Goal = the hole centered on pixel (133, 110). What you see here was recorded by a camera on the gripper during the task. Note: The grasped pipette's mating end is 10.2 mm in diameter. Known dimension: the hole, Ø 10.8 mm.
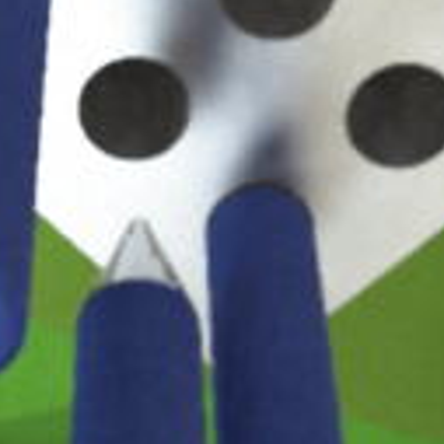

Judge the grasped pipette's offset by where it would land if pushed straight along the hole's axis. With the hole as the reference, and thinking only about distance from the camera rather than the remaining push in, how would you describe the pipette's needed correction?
Closer to the camera
